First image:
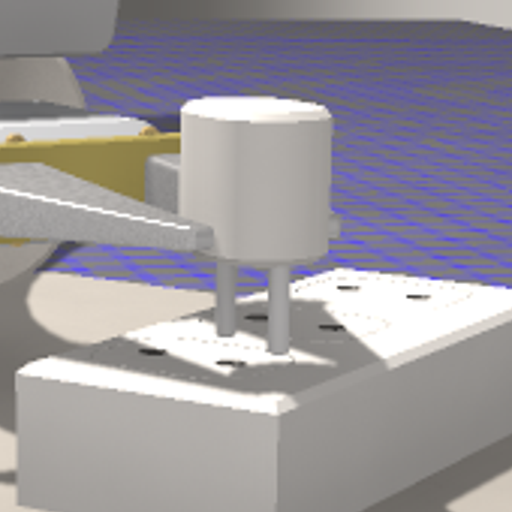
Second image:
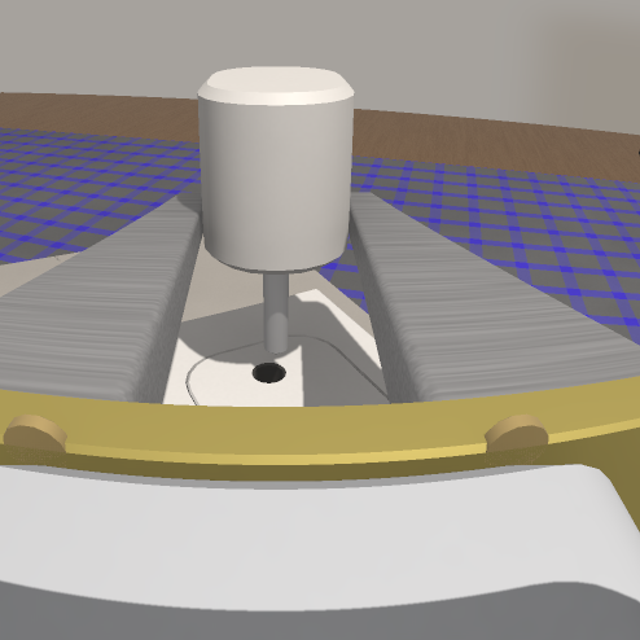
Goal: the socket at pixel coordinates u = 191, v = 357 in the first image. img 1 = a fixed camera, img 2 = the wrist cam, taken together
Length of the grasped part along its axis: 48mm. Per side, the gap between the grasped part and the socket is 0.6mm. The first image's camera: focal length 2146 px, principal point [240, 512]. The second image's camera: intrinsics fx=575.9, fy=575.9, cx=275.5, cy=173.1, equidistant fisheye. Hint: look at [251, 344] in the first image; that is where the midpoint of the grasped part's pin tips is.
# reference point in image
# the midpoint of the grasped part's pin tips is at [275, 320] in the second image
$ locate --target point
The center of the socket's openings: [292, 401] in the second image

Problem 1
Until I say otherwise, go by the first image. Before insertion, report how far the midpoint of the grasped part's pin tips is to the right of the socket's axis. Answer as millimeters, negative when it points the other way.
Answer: 12
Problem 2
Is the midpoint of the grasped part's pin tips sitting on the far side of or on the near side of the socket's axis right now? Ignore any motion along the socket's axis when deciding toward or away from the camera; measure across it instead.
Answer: Near side
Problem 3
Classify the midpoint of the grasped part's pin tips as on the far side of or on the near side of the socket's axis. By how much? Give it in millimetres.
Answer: 13 mm to the near side
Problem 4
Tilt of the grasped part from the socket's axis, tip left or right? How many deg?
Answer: 0°
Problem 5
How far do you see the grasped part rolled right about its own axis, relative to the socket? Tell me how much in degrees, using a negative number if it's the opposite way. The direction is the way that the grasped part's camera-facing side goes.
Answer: -26
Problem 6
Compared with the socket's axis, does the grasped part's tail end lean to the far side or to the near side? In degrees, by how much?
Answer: 0°
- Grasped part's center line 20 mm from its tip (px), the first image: [253, 245]
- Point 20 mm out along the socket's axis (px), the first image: [192, 262]
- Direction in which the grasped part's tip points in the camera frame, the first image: [-0.02, 0.96, 0.28]
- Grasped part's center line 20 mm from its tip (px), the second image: [275, 228]
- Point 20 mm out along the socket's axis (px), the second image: [294, 307]
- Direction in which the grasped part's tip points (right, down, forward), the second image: [0.00, 0.95, 0.31]
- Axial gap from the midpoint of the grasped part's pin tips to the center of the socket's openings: 6 mm
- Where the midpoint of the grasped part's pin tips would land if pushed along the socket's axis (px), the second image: [275, 344]
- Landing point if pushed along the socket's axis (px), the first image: [250, 372]
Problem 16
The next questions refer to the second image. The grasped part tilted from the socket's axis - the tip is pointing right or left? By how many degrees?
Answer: 0°
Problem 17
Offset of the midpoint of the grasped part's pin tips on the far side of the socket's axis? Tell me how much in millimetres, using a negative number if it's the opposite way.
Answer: 18
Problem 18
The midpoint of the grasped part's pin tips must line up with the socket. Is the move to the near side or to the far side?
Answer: Near side
